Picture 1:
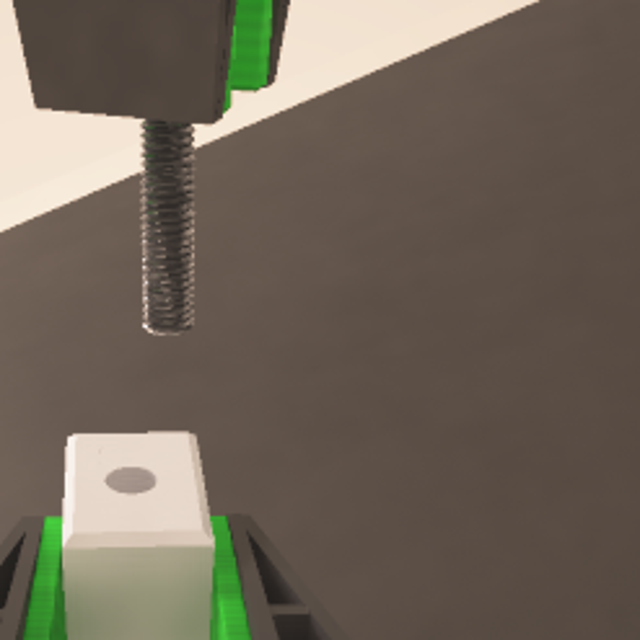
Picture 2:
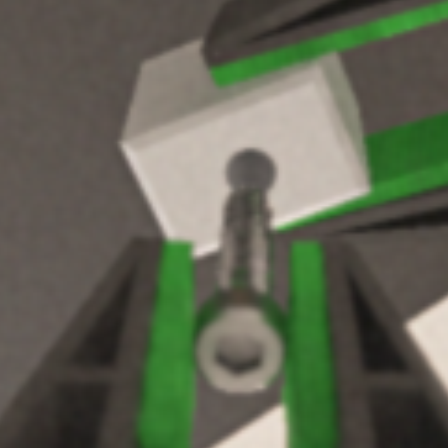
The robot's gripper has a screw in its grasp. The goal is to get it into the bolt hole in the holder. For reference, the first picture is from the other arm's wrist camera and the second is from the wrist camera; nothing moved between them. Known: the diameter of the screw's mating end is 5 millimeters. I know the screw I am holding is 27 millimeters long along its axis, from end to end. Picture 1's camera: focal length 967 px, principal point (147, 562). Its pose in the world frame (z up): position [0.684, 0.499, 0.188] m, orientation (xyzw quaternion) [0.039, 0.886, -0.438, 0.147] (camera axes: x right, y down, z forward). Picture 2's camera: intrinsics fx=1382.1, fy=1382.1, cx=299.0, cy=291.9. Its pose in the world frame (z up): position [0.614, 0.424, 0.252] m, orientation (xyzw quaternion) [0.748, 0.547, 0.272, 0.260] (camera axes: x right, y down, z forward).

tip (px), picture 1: (168, 326)
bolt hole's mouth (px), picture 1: (131, 480)
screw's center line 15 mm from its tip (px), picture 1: (167, 167)
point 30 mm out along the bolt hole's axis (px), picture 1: (129, 205)
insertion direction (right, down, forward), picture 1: [0.00, 0.81, 0.59]
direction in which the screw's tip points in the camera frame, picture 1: [0.02, 0.81, 0.58]
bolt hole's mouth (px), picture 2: (251, 173)
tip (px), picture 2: (248, 208)
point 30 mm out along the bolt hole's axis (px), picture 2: (245, 300)
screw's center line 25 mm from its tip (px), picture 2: (240, 340)
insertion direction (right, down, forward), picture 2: [-0.01, -0.46, 0.89]
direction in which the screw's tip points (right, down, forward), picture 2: [-0.01, -0.48, 0.88]
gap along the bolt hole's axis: 18.7 mm
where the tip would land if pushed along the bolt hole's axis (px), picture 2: (251, 138)
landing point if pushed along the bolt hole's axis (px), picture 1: (165, 486)

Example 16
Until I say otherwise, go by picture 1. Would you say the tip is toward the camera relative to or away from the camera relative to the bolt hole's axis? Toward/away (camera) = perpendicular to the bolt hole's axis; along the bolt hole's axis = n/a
toward

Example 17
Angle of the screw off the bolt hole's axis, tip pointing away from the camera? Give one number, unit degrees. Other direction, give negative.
-1
